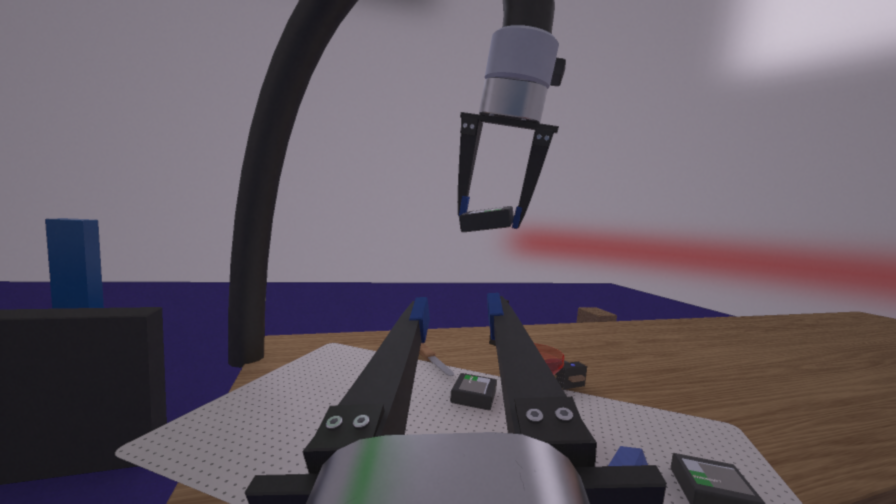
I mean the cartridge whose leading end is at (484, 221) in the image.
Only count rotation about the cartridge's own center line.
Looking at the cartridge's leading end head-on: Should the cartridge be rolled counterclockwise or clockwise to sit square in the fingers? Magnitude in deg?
18.4° clockwise
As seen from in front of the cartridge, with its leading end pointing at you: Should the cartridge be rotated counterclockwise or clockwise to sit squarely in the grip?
clockwise
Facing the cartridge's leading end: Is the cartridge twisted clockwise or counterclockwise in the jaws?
counterclockwise
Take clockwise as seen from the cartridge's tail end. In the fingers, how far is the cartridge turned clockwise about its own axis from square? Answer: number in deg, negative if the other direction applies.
18.4
